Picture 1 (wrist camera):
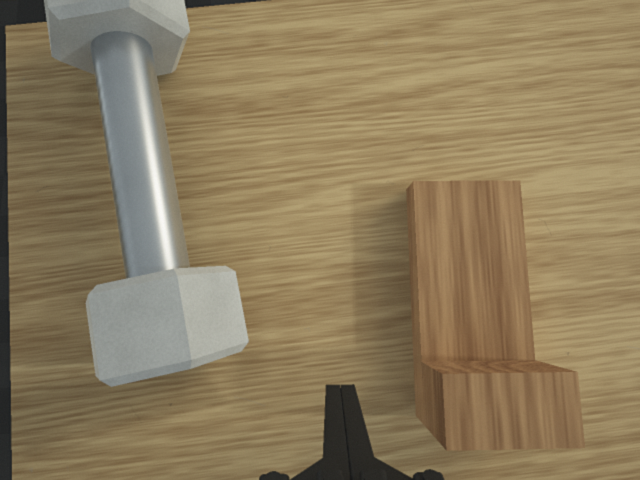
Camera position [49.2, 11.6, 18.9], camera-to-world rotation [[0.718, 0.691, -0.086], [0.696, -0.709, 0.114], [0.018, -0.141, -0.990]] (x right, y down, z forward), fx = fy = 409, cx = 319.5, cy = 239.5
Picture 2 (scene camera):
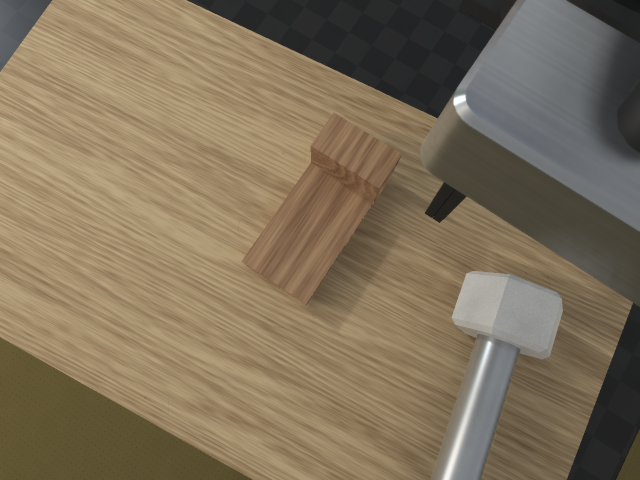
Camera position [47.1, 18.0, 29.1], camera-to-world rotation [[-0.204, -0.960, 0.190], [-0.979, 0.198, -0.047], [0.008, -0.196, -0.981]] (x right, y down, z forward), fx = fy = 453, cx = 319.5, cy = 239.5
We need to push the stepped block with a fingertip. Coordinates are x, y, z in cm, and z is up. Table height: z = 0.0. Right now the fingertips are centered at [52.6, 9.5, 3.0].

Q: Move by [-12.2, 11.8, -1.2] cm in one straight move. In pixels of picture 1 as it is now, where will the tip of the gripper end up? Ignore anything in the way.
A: [324, 11]

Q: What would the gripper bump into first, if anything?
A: Nothing

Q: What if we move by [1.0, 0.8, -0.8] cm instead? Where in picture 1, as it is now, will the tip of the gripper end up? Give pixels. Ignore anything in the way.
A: [370, 402]

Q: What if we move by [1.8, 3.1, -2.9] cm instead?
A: [412, 364]
